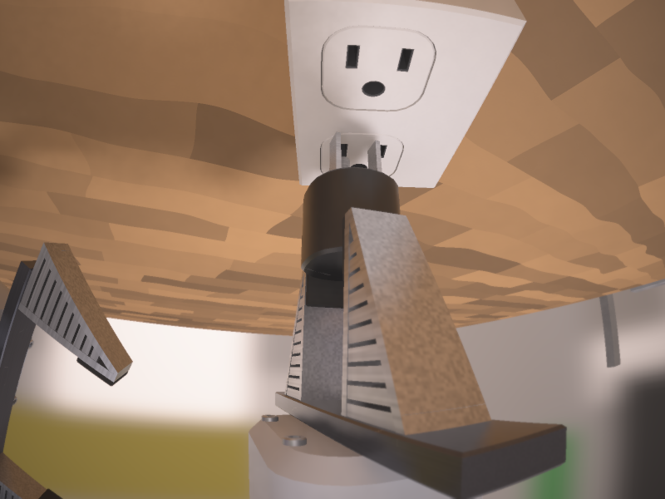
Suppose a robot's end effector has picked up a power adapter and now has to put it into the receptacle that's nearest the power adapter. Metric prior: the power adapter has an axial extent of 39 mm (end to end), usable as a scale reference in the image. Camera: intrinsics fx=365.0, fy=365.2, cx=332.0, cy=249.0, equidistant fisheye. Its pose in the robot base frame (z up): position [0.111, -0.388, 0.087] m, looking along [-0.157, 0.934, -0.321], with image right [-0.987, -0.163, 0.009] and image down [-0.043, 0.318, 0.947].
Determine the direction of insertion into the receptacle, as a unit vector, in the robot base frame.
[0.00, 0.00, -1.00]

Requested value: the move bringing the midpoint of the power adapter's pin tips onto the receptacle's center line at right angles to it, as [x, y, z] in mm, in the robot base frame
[-5.4, 6.6, 0.0]

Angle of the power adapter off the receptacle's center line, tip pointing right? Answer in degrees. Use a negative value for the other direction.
0.8

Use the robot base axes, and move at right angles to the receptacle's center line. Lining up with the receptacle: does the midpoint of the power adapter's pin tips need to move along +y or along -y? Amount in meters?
+y, 0.007 m

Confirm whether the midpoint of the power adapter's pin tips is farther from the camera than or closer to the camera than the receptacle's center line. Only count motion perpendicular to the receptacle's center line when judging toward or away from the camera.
closer

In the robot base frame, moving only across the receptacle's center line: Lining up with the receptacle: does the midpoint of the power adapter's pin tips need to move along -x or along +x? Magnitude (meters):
-x, 0.005 m

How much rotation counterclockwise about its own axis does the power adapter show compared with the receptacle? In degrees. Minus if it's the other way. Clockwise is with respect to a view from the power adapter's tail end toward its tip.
-16.0

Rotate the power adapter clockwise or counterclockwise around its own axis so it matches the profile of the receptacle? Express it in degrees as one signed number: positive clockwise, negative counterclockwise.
-16.0

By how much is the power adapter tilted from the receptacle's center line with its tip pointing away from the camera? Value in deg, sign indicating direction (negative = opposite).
0.4

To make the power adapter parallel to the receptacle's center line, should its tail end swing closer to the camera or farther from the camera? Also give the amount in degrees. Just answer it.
farther, 0.4°

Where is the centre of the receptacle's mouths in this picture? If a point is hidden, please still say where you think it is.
(360, 159)

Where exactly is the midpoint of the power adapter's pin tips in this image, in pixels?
(348, 150)

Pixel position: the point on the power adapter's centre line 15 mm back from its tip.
(349, 190)

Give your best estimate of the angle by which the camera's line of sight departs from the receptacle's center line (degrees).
57.3°

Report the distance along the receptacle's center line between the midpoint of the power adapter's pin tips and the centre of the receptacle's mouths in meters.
0.001 m

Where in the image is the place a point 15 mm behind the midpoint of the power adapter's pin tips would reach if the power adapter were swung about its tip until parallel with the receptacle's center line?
(350, 191)

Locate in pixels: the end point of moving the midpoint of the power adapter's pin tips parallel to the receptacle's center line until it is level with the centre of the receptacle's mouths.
(348, 147)

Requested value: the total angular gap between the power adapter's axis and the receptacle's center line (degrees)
0.9°
